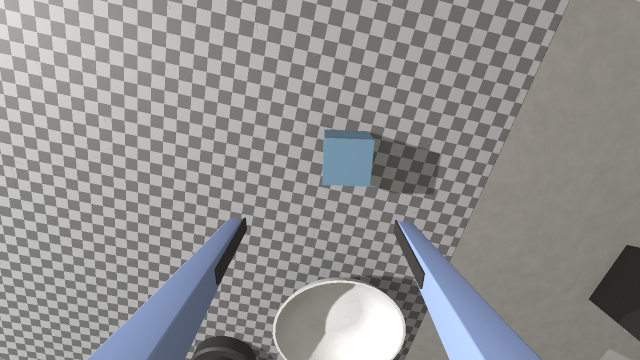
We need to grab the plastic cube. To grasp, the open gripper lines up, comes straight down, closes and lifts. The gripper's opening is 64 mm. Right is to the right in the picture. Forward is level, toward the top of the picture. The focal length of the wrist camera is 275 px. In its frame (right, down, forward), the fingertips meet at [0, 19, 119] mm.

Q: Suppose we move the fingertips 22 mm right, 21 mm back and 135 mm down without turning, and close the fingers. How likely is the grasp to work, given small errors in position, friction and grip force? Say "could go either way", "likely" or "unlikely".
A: could go either way

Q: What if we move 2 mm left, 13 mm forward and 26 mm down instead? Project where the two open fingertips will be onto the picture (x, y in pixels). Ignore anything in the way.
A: [253, 176] and [379, 178]

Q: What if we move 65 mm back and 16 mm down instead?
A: [264, 311] and [376, 313]
